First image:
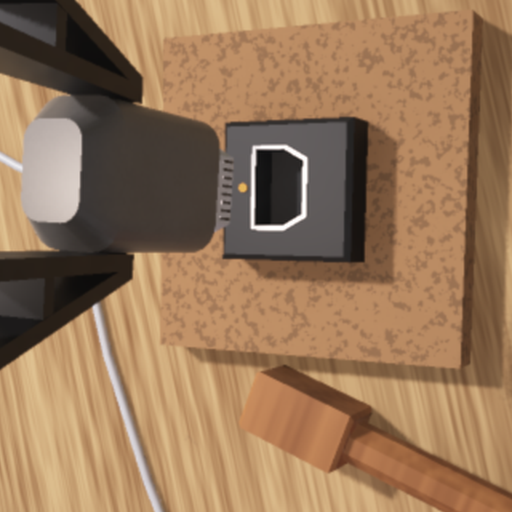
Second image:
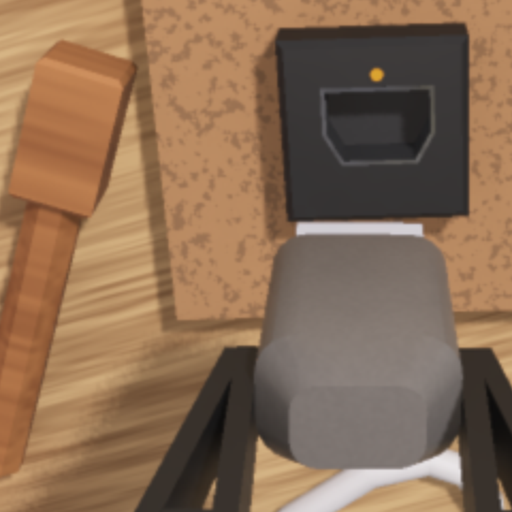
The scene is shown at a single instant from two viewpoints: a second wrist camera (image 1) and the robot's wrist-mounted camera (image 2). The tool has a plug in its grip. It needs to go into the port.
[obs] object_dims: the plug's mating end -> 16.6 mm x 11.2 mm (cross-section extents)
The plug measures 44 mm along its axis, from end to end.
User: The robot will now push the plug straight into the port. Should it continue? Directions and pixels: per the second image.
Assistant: Not yet. Twist the plug 2.7 degrees anticlockwise, as seen from its back end. Shift the plug 2.5 mm to the right and 5.6 mm toward the viewer. Then slide it straight in.
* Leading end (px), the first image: (204,189)
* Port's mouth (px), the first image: (278,187)
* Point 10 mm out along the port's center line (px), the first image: (259,185)
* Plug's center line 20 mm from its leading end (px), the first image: (144,182)
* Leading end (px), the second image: (359,260)
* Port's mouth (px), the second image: (378,126)
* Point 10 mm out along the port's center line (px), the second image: (378,145)
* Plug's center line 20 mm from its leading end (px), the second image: (358,326)
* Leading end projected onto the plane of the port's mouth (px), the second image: (362,157)
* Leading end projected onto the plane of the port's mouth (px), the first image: (300,200)
